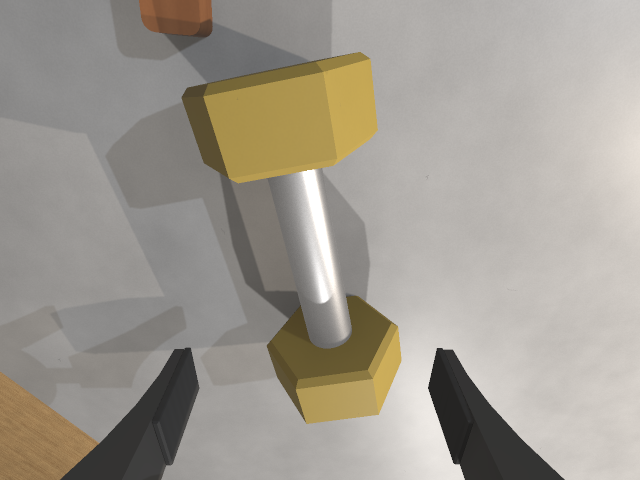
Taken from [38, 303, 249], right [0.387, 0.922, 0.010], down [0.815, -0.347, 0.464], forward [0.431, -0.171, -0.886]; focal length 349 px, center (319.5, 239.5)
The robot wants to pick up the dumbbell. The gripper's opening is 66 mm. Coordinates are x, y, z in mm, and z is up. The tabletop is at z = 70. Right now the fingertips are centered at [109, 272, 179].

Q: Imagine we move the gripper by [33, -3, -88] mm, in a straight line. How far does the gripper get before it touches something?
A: All the way

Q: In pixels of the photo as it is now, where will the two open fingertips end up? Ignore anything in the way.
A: [273, 282] and [394, 282]

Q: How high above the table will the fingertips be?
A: 21 mm

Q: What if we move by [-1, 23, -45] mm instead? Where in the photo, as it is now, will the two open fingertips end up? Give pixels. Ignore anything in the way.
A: [281, 255] and [454, 256]

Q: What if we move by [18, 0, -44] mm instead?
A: [251, 311] and [411, 312]

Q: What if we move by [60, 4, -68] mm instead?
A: [303, 339] and [429, 339]
